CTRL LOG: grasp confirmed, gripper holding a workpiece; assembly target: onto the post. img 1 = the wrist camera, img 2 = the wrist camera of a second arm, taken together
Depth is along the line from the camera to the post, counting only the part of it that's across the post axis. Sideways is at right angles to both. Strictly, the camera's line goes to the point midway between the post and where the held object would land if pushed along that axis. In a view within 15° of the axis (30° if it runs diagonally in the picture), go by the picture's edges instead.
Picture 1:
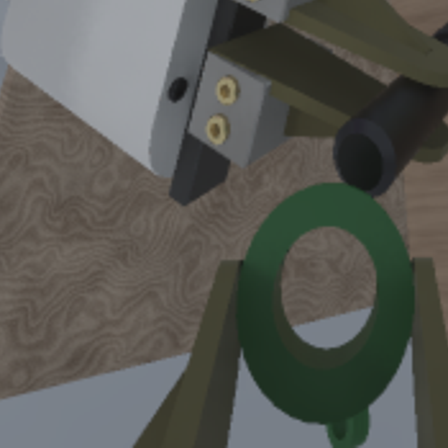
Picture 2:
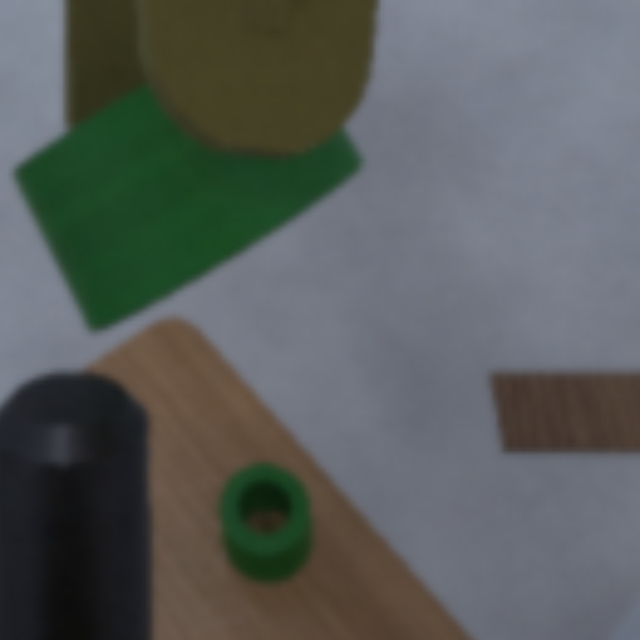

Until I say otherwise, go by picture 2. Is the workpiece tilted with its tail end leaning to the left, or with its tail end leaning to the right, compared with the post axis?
left

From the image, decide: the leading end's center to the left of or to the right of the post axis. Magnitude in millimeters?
right, 12.0 mm

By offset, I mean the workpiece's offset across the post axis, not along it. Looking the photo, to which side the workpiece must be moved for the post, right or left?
Left

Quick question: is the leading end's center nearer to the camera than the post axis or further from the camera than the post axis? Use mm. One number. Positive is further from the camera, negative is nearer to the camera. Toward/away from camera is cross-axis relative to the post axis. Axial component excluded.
2.8

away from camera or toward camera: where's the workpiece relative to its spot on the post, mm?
away from camera, 2.8 mm

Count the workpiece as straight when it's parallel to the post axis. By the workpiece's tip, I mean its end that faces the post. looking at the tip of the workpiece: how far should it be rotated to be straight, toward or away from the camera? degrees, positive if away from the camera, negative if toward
+17°

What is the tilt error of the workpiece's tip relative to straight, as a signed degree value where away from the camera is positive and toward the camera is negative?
-17°
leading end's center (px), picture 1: (328, 282)
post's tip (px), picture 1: (359, 161)
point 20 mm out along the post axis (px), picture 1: (300, 224)
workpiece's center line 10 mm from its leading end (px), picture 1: (326, 291)
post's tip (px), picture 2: (69, 397)
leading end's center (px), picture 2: (230, 246)
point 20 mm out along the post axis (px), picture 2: (67, 116)
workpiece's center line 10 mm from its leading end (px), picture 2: (164, 123)
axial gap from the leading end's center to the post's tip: 9.6 mm
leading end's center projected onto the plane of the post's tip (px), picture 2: (232, 378)
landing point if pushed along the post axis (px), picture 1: (355, 246)

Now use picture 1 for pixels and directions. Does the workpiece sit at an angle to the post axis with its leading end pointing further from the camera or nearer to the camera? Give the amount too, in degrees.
further, 33°

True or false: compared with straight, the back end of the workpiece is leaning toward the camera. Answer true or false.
true

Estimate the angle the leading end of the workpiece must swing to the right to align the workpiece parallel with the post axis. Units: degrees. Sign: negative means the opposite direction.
2

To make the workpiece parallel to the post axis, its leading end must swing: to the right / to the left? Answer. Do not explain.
right
